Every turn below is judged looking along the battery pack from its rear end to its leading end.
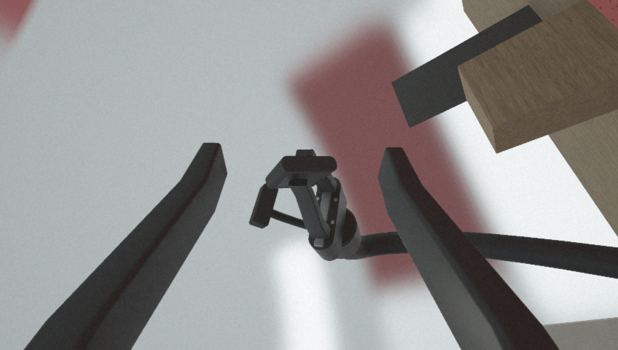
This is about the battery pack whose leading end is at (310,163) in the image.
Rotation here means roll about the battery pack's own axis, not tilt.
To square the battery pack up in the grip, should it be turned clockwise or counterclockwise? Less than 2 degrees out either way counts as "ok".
counterclockwise
